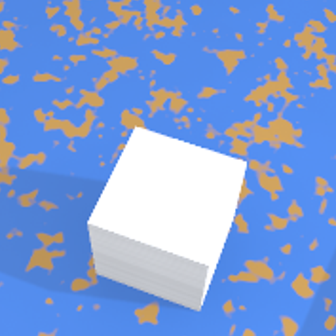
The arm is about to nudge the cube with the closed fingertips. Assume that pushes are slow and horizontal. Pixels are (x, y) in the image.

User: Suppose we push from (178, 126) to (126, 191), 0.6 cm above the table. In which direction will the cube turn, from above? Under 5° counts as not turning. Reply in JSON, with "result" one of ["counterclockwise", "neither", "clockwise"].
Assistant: {"result": "counterclockwise"}
